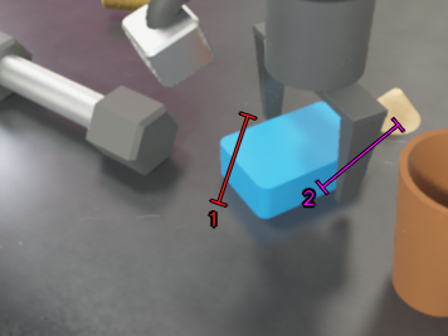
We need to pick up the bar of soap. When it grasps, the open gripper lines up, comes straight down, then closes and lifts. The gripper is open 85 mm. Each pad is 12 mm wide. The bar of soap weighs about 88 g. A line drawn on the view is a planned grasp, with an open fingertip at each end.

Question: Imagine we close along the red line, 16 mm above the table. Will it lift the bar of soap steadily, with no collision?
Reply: No
